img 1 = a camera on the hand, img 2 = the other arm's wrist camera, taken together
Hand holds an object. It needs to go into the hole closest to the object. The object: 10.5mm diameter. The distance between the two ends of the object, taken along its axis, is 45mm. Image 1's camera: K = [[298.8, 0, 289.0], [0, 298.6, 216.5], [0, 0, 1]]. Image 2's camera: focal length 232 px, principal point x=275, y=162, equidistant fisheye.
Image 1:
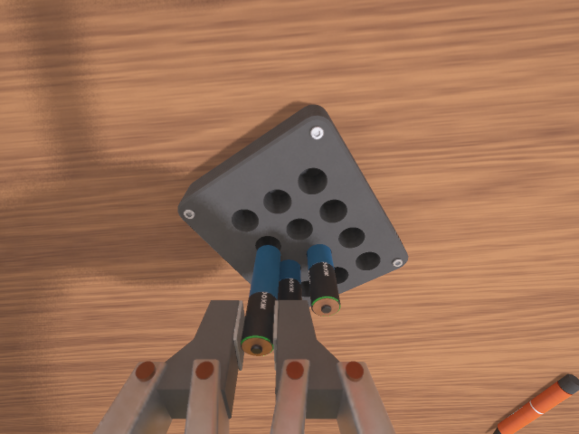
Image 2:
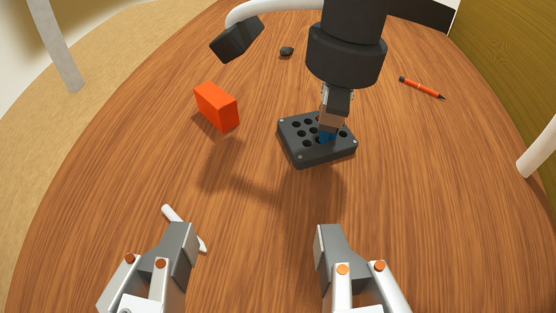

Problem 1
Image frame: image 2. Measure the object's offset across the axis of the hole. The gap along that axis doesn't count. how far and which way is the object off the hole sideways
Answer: 4.1 mm right
